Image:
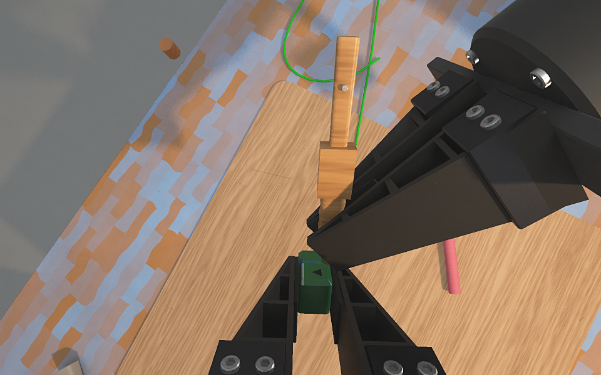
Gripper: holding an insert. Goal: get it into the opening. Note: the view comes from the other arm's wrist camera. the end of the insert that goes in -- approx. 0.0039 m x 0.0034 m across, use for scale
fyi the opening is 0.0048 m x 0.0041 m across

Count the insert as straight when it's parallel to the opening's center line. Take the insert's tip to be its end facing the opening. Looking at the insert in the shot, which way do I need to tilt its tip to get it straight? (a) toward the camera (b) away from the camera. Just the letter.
a

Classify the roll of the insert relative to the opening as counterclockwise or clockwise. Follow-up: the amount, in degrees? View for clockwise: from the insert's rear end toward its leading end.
Unclear from this view: probably between 38 degrees clockwise and 3 degrees counterclockwise. A closer look or another angle would help.

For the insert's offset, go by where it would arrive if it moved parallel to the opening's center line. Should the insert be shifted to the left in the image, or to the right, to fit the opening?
It should be shifted to the left.

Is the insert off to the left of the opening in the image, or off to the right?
It's off to the right.
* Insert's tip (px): (326,262)
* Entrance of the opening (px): (318,272)
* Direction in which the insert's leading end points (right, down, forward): [-0.03, 0.86, 0.51]
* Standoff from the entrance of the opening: 5 mm
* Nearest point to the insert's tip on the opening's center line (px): (318,261)
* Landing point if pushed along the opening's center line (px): (325,273)
